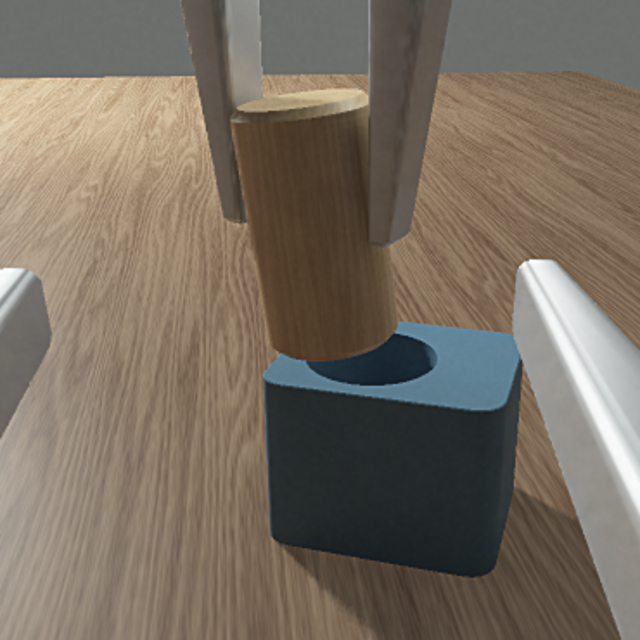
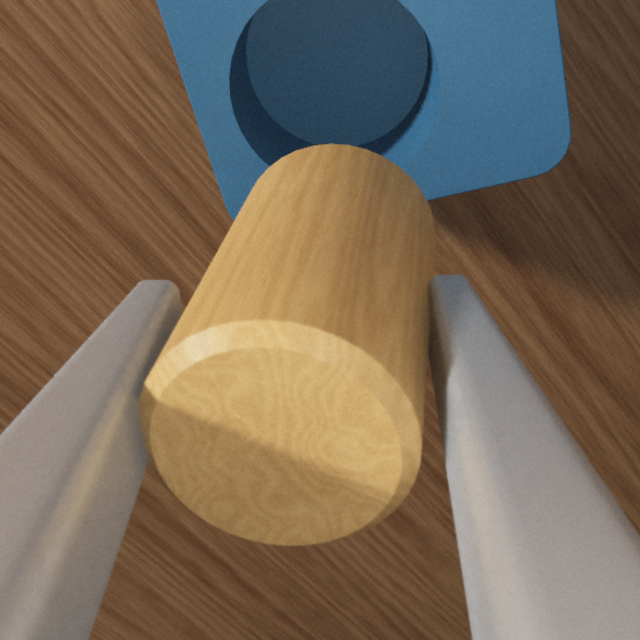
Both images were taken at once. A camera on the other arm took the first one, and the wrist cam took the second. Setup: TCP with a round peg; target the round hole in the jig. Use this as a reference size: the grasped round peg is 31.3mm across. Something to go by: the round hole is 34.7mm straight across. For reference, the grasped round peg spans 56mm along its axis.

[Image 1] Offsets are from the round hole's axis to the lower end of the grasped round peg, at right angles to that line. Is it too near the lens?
Yes
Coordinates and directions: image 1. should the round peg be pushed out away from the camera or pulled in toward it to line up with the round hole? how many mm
pushed out away from the camera, 18 mm
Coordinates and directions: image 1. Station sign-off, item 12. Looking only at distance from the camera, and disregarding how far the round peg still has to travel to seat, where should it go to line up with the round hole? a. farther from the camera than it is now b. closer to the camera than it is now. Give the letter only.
a
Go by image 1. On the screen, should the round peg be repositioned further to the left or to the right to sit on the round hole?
It should be repositioned further to the right.
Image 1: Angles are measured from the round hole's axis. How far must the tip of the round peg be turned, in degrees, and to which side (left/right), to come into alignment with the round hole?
7 degrees, left
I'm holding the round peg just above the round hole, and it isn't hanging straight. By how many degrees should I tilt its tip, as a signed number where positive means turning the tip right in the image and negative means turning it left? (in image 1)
-7°
